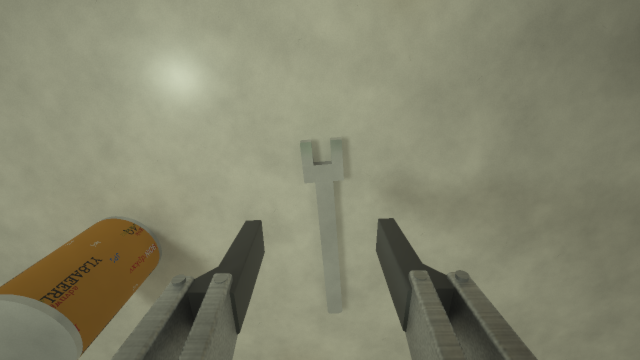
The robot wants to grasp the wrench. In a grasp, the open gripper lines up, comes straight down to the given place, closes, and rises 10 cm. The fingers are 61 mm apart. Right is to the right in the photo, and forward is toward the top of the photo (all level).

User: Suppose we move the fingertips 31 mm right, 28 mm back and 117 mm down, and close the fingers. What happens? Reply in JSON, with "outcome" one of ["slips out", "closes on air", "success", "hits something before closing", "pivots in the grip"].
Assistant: {"outcome": "hits something before closing"}

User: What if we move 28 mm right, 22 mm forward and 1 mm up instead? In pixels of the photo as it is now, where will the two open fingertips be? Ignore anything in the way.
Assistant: [315, 199] and [435, 198]

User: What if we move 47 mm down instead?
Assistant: [276, 199] and [363, 198]
